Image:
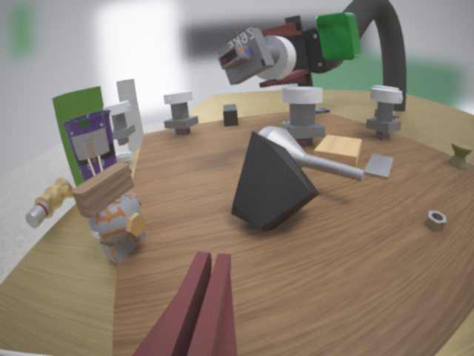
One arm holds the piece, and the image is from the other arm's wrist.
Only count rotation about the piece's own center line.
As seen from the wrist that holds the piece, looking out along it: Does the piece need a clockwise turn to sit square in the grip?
No
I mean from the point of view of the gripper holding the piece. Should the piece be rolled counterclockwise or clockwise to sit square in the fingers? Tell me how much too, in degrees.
Counterclockwise, 17°
